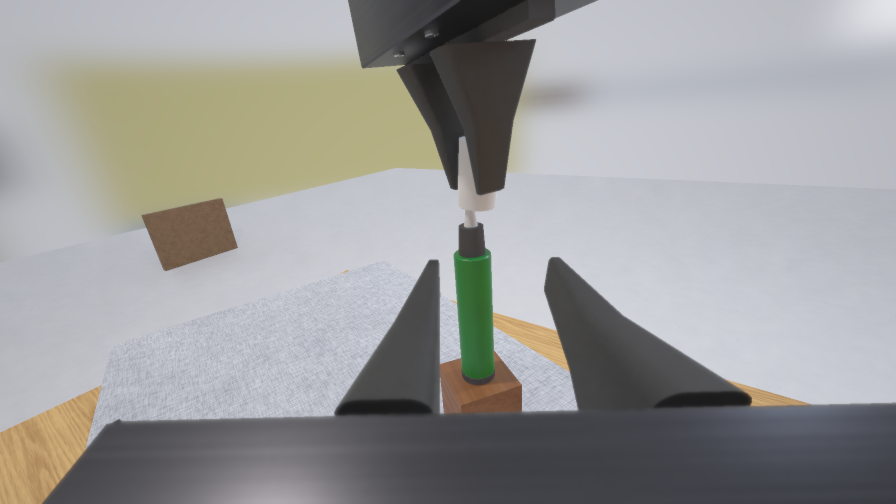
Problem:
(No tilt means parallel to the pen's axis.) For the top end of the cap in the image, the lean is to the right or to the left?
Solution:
right
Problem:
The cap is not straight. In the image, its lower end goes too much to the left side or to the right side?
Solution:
left
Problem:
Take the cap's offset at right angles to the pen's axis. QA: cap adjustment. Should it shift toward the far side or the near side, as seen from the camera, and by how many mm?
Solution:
Far side, 7.5 mm
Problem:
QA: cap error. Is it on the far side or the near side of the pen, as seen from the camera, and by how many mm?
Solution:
Near side, 7.5 mm
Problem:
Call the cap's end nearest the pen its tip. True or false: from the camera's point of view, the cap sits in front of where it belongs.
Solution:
True
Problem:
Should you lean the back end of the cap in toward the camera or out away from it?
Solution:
away
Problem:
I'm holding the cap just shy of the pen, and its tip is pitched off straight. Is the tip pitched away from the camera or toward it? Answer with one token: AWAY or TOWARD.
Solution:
AWAY
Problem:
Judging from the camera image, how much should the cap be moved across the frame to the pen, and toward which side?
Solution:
3.4 mm toward the left
